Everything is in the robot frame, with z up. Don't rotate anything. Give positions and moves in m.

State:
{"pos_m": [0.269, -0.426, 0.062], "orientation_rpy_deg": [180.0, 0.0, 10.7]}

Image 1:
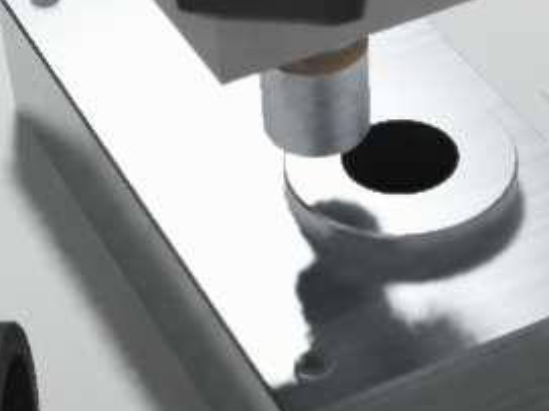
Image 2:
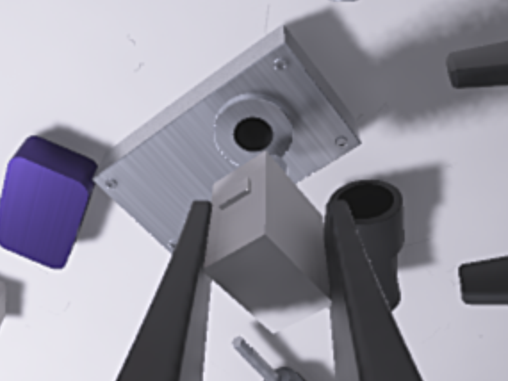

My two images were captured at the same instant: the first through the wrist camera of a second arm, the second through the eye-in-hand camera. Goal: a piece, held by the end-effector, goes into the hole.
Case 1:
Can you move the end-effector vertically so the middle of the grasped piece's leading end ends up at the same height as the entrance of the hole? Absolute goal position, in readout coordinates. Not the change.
[0.269, -0.426, 0.054]

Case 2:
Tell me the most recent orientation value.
[180.0, 0.0, 10.7]
